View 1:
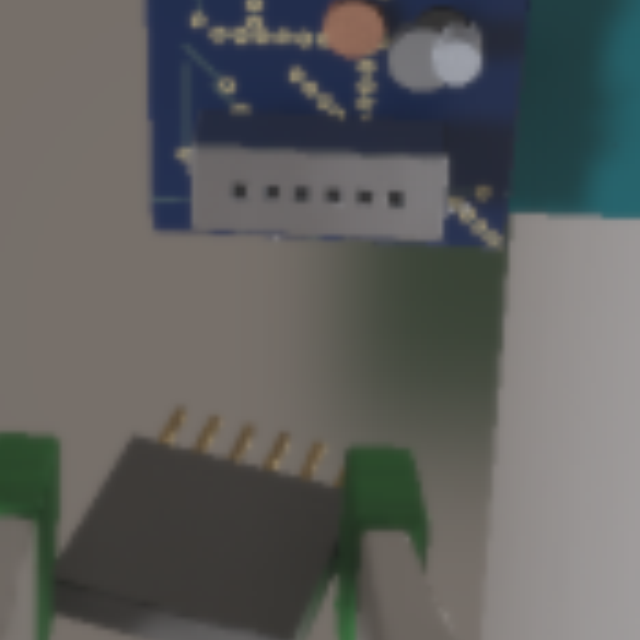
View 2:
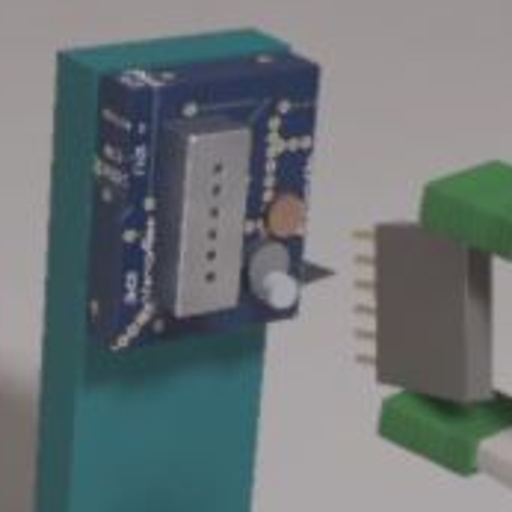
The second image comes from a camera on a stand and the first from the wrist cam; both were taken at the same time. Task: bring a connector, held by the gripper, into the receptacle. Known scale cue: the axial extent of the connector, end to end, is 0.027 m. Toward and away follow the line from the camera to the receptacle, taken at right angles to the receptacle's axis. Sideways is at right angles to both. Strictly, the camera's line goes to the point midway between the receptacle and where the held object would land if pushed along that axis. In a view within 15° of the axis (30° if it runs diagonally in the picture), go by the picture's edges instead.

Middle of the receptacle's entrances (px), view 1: (317, 195)
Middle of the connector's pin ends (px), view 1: (267, 432)
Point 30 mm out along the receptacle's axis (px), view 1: (302, 356)
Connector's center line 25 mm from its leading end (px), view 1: (176, 609)
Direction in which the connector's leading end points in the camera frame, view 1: [0.30, -0.56, 0.77]
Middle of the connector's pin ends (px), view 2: (356, 296)
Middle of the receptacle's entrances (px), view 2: (215, 224)
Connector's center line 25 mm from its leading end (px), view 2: (468, 315)
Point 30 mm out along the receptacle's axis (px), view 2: (330, 290)
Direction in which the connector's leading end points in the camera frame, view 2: [-0.47, -0.15, 0.87]
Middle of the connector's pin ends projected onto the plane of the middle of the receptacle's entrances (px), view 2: (202, 209)
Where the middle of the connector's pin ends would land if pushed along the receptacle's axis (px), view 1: (292, 212)
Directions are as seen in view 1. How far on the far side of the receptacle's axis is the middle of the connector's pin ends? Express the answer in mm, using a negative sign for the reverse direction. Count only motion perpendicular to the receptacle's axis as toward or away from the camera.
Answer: 2.6
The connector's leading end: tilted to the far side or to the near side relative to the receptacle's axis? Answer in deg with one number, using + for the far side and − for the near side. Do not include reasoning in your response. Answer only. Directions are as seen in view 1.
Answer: -2
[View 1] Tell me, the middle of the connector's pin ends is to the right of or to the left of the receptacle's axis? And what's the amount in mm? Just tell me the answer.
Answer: Left, 2.6 mm
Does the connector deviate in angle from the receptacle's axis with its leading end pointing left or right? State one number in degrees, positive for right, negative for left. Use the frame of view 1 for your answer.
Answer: 14
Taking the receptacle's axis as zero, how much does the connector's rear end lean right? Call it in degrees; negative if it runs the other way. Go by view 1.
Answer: -14
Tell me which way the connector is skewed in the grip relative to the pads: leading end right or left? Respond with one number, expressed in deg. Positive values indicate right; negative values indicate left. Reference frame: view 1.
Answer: 18
